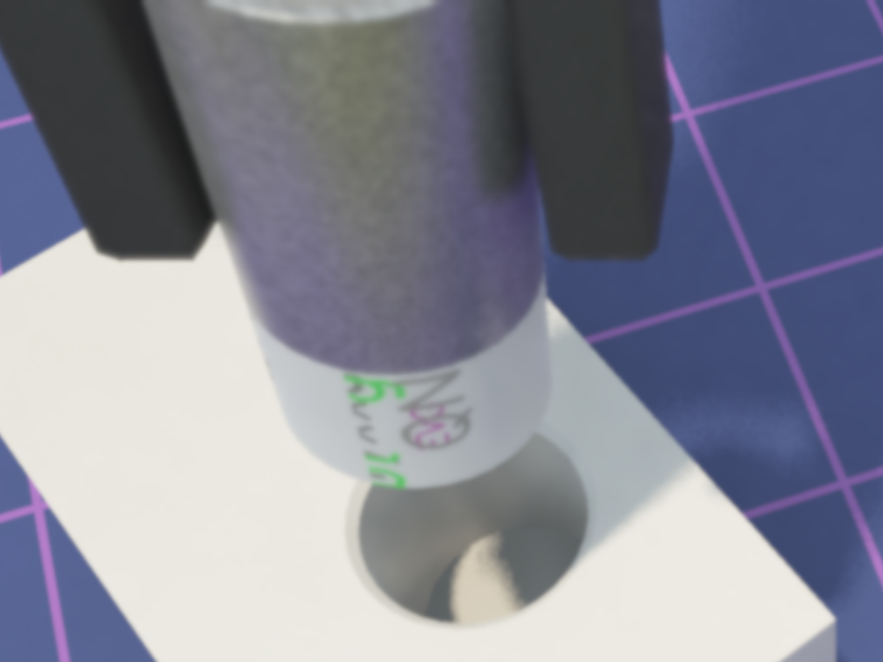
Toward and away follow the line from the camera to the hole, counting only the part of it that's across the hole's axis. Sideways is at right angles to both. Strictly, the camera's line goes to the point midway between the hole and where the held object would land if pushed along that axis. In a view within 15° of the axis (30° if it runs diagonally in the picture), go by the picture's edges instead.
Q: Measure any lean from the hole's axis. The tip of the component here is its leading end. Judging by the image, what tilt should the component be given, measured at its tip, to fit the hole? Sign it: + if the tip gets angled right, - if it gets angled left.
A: 10.4°
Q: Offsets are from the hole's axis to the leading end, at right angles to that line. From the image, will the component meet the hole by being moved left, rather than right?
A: Yes
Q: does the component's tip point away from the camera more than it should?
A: no
